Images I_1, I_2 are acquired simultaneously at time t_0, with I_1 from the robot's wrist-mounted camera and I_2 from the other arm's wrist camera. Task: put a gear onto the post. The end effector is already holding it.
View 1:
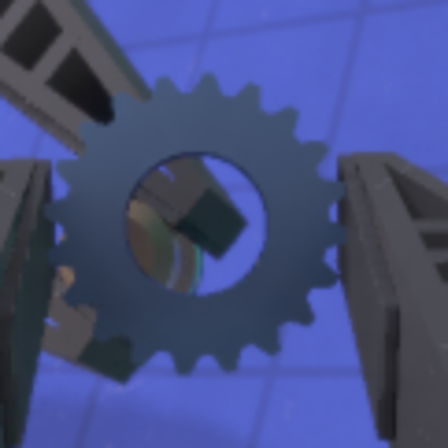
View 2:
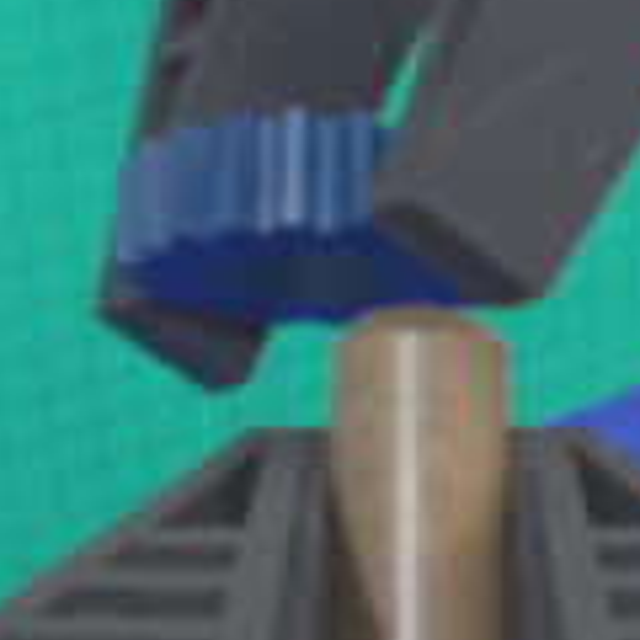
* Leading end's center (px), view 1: [196, 225]
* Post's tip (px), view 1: [114, 254]
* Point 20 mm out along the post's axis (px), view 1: [100, 249]
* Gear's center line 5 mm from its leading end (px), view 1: [196, 224]
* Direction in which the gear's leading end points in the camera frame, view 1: [0.00, 0.17, 0.99]
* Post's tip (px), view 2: [418, 320]
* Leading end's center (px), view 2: [315, 280]
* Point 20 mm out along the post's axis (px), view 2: [418, 47]
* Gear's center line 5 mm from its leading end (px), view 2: [317, 213]
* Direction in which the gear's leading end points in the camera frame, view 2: [-0.01, 0.95, -0.30]
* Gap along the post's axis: 4 mm
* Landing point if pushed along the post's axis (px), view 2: [314, 336]
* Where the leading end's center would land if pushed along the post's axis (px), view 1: [196, 226]
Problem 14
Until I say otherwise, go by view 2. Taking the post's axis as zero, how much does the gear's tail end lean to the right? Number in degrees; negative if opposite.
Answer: 0
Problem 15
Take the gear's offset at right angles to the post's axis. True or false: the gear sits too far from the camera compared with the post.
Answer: True
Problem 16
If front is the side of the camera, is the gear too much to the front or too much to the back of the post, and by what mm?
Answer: Too much to the back, 5 mm.
